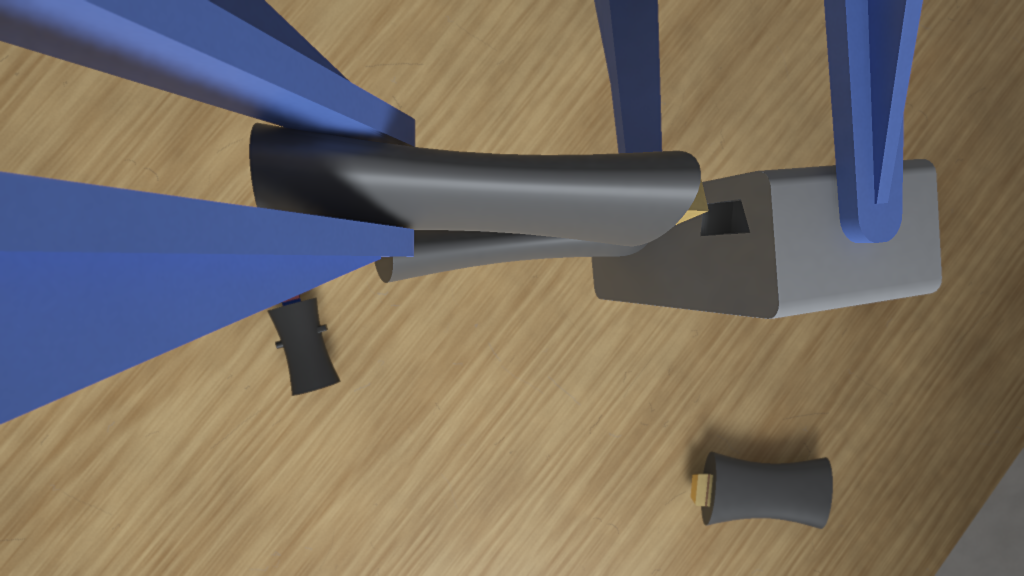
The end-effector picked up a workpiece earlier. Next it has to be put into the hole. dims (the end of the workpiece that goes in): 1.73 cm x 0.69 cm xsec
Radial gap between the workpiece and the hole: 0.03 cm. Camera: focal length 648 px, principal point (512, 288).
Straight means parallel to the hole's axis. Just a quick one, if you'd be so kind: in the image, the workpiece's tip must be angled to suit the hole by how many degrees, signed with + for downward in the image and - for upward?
-7.0°

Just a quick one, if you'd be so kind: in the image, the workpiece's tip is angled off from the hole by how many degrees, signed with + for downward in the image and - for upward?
+7.0°

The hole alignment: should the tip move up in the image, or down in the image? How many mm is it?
Down, 3.7 mm

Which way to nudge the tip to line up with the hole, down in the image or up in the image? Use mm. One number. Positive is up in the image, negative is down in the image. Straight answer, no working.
-3.7

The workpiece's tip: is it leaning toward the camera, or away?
toward

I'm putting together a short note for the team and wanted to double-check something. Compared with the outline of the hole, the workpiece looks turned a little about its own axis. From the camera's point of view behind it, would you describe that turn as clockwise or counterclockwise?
Counterclockwise

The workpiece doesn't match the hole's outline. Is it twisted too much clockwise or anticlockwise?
anticlockwise

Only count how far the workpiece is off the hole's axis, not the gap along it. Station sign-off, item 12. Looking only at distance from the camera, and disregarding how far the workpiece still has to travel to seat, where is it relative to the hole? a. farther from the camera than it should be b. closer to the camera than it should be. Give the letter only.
b

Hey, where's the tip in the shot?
(686, 203)

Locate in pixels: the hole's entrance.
(722, 218)

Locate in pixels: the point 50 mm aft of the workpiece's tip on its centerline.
(435, 192)

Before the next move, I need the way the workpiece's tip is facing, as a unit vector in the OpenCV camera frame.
[0.97, 0.01, 0.24]

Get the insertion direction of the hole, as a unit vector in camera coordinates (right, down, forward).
[0.94, -0.12, 0.31]

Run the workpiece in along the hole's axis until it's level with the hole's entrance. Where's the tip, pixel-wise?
(757, 197)

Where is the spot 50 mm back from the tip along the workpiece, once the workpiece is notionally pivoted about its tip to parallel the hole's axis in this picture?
(440, 225)

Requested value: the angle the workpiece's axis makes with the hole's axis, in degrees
8.5°
